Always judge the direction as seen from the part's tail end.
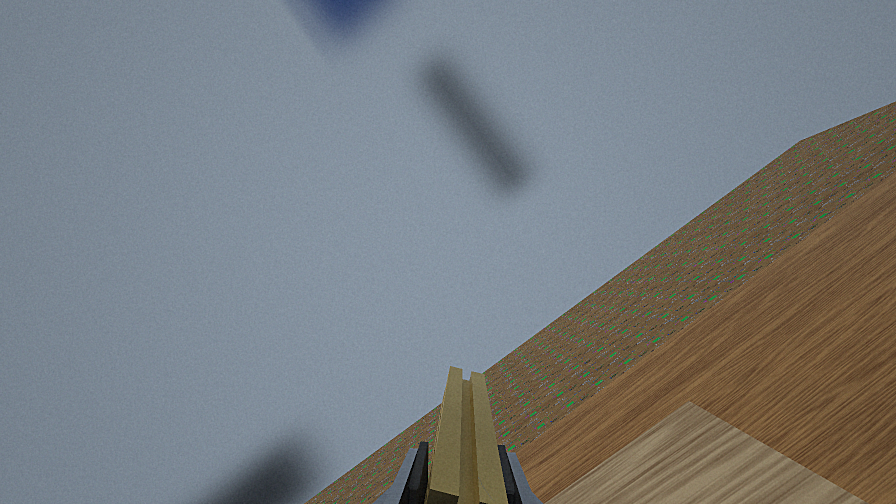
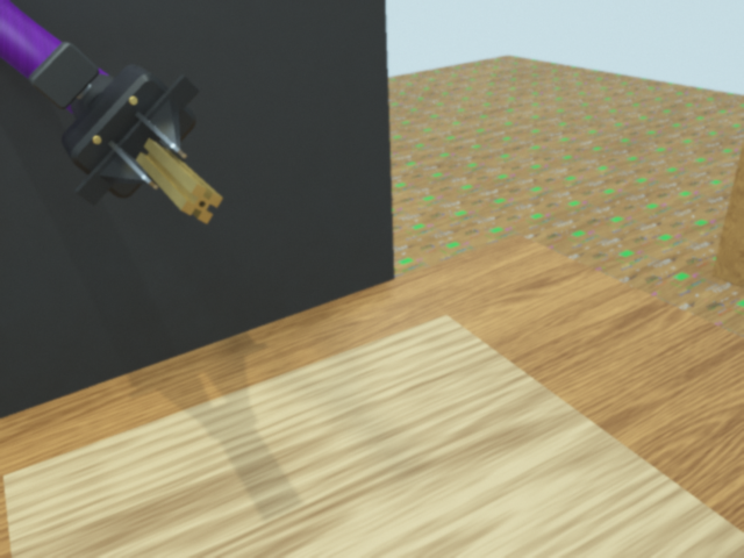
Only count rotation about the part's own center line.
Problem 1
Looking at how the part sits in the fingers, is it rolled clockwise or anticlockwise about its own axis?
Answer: clockwise
